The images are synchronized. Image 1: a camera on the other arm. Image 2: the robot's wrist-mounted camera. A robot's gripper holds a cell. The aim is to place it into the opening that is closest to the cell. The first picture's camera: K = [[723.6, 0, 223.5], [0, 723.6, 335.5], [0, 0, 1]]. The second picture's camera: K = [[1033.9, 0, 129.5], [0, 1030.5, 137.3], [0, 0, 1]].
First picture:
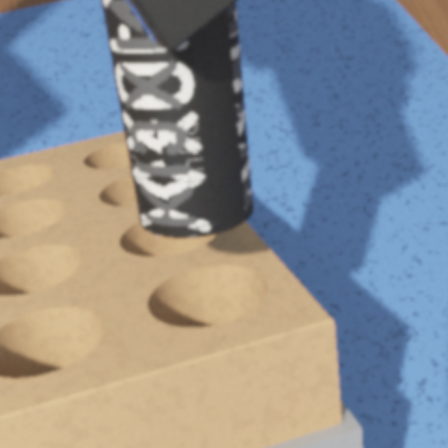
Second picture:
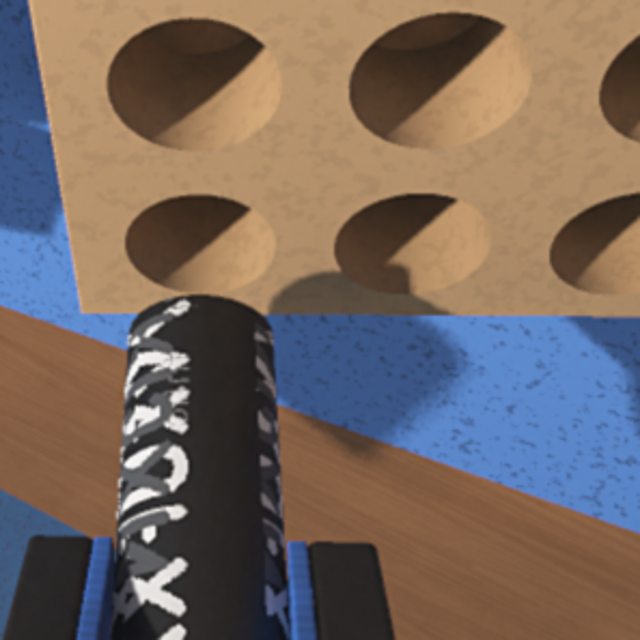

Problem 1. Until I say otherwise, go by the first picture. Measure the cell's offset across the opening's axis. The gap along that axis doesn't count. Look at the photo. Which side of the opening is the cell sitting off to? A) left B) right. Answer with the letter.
B
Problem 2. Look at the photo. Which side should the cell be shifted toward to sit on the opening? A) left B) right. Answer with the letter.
A
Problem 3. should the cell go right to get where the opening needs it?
no
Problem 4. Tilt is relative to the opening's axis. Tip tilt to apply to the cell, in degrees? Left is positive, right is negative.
-3°
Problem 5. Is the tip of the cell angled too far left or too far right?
Too far left
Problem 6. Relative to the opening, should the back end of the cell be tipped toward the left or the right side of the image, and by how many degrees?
Toward the left side, 3 degrees
